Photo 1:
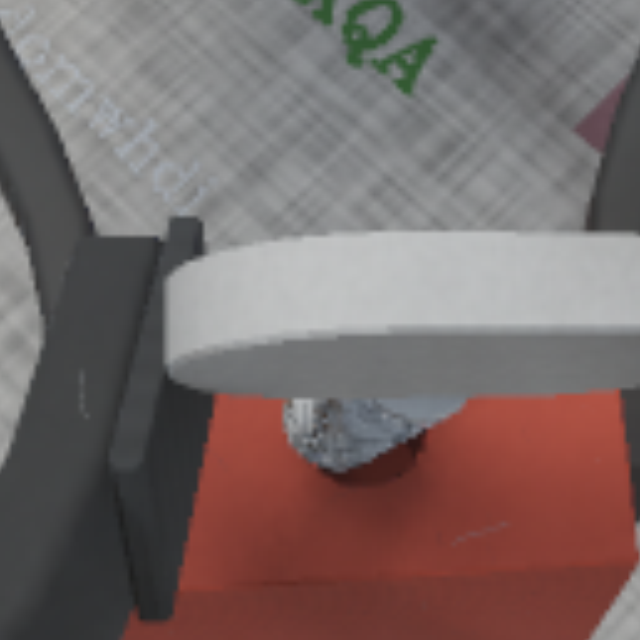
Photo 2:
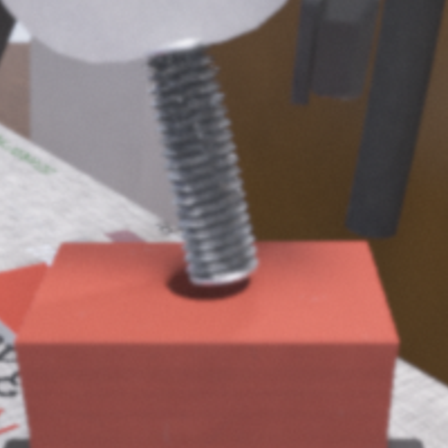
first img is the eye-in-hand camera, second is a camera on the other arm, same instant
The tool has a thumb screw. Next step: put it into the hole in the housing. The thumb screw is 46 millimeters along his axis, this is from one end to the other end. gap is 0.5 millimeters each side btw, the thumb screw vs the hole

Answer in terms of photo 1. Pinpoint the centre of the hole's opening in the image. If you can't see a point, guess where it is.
x=363, y=420
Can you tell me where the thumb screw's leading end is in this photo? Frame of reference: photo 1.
x=336, y=414
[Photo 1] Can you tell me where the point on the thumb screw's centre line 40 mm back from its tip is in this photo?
x=489, y=305
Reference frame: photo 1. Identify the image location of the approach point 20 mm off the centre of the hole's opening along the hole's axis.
x=365, y=329
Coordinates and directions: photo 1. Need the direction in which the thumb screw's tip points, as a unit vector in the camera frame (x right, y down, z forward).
[-0.27, 0.33, 0.90]
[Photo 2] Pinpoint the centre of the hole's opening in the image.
x=207, y=281
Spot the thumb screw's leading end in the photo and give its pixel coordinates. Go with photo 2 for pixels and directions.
x=224, y=273
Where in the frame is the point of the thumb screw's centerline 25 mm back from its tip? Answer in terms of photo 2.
x=173, y=38
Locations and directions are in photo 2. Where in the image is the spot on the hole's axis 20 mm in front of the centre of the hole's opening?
x=202, y=101
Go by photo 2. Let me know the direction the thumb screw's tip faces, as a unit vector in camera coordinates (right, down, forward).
[0.20, 0.91, 0.36]
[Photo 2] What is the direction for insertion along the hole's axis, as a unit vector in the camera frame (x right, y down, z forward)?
[0.00, 0.86, 0.51]
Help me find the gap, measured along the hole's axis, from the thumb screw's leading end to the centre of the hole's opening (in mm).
1.0 mm
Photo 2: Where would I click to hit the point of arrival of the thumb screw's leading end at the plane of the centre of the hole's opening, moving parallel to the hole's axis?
x=224, y=282
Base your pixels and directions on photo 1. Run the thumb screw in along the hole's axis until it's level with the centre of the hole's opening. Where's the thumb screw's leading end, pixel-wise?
x=336, y=418
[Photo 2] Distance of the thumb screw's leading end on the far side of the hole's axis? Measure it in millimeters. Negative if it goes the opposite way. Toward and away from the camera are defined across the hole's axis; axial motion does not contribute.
-0.3
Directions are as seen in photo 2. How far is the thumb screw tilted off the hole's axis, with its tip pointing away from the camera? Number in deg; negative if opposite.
-9
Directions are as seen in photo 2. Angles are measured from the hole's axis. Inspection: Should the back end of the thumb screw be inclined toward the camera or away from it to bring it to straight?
The back end should be inclined 9° toward the camera.
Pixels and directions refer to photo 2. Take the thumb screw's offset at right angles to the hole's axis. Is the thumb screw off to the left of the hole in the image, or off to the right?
It's off to the right.
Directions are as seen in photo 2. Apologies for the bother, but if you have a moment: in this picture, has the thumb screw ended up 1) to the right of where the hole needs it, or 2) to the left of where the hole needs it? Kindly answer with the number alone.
1
